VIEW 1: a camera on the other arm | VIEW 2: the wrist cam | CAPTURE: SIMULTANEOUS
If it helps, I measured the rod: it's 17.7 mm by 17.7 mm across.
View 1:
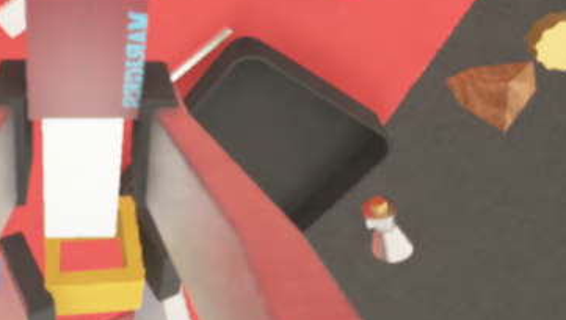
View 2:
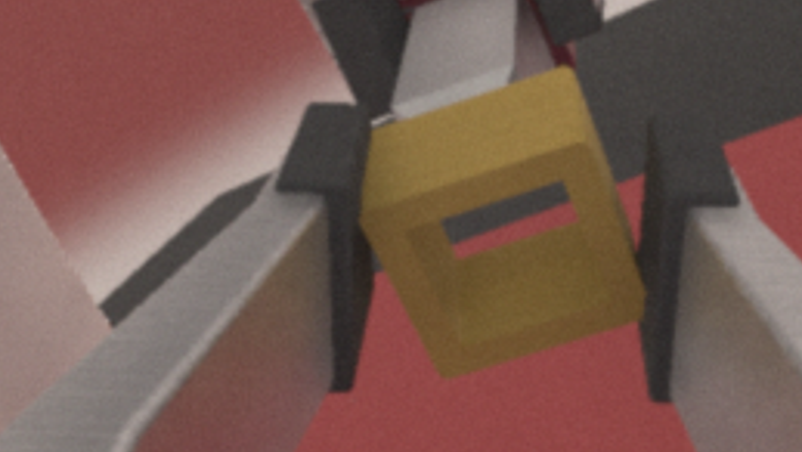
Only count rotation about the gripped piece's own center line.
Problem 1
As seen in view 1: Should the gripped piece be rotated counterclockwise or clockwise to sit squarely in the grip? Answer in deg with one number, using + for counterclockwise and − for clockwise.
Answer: 20.7
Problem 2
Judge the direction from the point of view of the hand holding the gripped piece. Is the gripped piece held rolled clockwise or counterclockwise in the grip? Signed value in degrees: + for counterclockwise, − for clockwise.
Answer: 20.7
